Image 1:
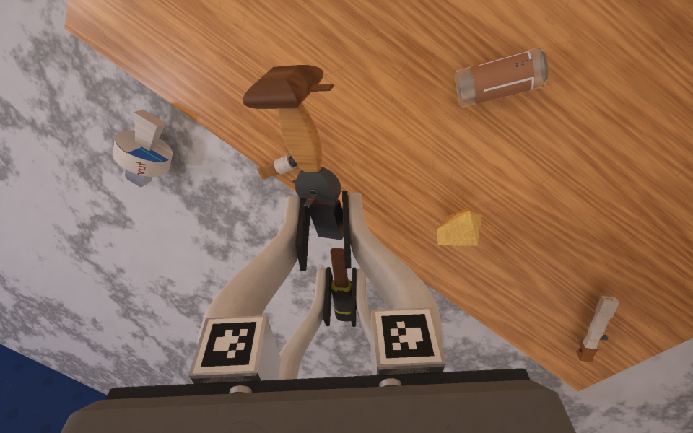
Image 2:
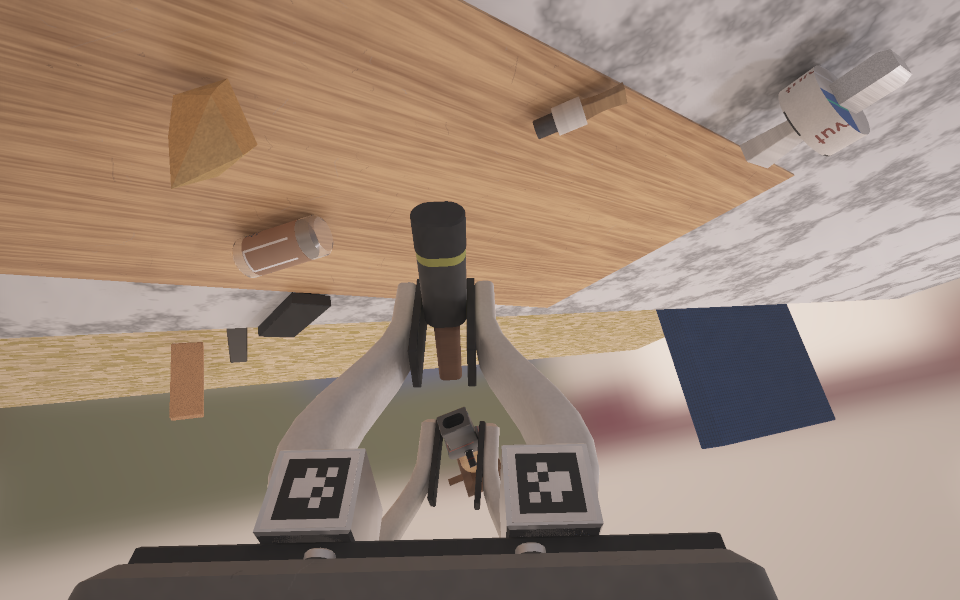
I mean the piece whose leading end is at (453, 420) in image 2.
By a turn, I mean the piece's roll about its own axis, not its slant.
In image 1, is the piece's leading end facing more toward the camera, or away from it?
away
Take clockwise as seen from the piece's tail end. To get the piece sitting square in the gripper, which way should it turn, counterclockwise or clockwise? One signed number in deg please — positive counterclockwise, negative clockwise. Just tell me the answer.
23
